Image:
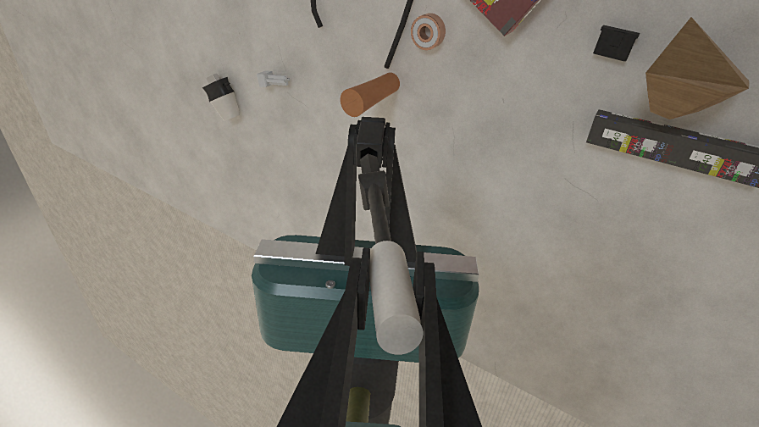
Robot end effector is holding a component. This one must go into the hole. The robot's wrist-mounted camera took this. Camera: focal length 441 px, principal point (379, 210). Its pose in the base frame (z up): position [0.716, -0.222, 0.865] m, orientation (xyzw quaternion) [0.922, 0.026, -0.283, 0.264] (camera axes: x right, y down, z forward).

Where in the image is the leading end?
(369, 162)
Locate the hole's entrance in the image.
(368, 156)
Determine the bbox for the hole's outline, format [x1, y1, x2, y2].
[360, 148, 377, 163]
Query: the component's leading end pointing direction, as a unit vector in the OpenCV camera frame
[-0.10, -0.54, 0.84]
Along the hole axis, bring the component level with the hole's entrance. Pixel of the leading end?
(371, 148)
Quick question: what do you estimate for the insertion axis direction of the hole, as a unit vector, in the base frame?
[-0.46, 0.16, -0.88]
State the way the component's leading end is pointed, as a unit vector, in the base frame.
[-0.61, 0.05, -0.79]
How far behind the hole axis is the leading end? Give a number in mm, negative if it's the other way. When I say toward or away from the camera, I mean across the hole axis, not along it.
-4
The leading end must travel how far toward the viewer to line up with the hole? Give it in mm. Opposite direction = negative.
-4
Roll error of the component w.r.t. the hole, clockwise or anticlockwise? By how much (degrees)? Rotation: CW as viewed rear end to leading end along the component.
8° anticlockwise
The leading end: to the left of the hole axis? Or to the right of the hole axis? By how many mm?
0 mm
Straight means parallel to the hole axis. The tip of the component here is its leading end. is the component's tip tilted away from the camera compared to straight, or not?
yes
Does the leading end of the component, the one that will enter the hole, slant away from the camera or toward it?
away
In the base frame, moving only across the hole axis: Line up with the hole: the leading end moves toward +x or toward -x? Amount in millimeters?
2 mm -x
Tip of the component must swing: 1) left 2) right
2
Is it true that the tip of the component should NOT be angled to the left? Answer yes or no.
yes
